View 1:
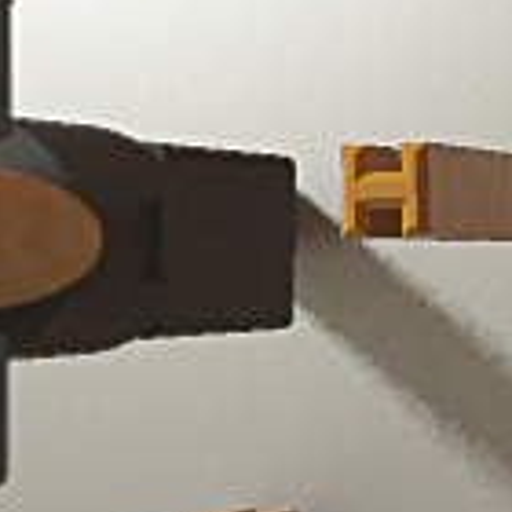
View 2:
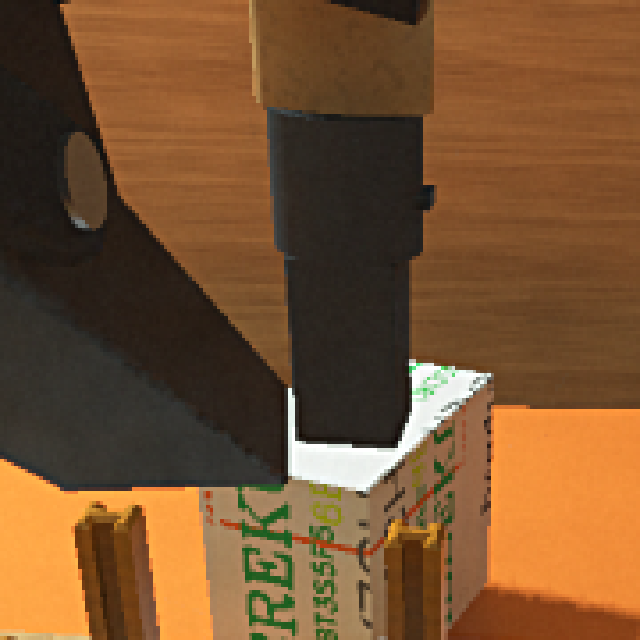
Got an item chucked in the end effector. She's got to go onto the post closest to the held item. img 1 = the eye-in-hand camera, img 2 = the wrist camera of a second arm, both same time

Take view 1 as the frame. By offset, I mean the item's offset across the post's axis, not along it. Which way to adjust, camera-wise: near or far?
Near.
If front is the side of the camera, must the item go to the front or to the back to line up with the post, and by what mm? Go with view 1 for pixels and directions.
To the front, 6.4 mm.
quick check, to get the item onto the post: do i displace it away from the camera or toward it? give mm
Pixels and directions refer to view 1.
toward the camera, 6.4 mm
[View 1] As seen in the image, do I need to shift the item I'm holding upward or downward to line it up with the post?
upward
